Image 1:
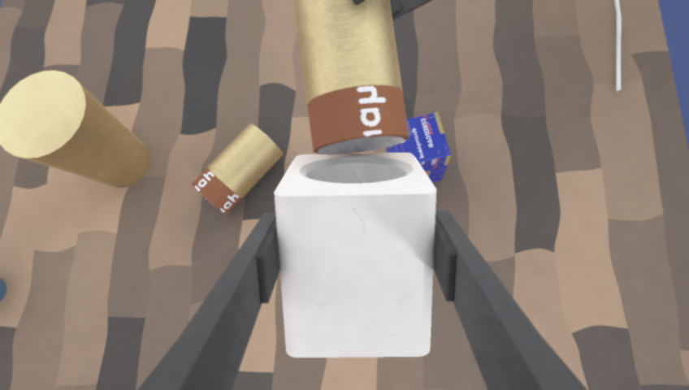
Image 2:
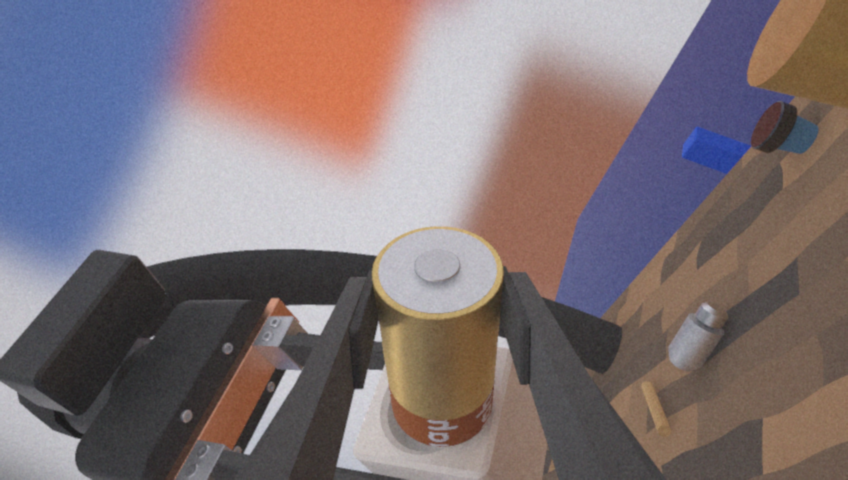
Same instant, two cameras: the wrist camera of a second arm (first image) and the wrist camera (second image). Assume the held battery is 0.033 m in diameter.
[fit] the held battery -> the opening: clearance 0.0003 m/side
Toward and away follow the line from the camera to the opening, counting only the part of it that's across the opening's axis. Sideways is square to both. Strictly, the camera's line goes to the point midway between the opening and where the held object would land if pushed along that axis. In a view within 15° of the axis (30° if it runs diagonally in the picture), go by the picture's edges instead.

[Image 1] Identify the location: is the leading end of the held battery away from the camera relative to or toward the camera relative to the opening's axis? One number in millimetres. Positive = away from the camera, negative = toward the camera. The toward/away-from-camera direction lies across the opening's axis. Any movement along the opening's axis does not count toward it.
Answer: 7.9
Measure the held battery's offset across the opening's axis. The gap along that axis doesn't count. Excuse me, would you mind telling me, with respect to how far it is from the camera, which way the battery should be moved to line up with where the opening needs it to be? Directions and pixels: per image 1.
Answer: Nearer the camera
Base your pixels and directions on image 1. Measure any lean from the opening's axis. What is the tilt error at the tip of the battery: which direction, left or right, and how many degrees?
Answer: Right, 6.8°
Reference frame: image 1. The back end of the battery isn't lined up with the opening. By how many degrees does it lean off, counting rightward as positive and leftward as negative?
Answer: -6.8°
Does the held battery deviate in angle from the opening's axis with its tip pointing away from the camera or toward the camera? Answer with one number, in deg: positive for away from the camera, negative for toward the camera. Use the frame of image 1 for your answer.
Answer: -19.2
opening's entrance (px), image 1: [355, 168]
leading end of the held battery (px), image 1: [360, 146]
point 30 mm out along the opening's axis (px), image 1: [354, 73]
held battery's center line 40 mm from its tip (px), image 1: [345, 32]
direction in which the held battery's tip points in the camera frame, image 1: [0.13, 0.99, -0.04]
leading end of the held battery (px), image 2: [441, 399]
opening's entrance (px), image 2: [429, 400]
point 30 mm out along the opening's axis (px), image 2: [392, 352]
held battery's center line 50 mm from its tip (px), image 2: [438, 297]
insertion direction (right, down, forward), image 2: [0.39, 0.68, 0.62]
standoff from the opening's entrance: 5.8 mm
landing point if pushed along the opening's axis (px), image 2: [448, 408]
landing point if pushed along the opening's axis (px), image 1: [361, 162]
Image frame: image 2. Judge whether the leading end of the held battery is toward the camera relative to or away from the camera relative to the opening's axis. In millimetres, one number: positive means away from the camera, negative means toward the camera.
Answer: -7.2
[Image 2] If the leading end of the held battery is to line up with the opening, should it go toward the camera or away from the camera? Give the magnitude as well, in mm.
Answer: away, 7.2 mm
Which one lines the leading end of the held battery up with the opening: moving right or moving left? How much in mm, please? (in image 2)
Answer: left, 3.7 mm
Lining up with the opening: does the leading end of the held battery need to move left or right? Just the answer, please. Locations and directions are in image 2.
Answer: left
